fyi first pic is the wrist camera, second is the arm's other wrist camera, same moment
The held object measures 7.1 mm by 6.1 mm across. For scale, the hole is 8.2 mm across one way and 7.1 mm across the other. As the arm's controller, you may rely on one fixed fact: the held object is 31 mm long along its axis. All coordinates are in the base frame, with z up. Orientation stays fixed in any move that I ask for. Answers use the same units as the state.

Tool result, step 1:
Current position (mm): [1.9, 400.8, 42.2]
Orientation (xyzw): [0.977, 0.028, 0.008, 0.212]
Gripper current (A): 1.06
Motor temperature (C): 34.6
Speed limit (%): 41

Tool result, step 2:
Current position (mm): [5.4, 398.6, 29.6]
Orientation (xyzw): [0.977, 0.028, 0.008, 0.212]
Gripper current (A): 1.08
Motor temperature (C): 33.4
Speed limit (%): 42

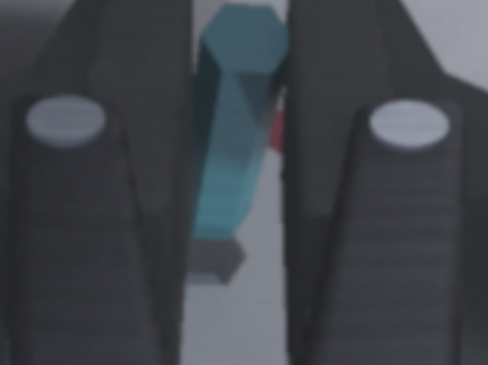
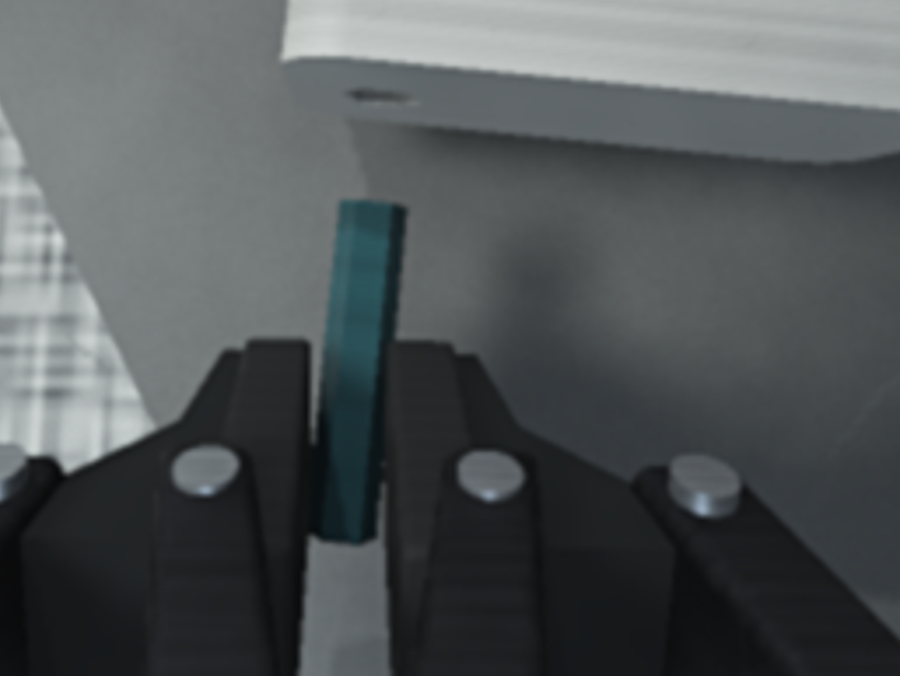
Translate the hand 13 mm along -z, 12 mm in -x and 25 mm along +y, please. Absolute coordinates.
[-6.6, 423.6, 16.6]
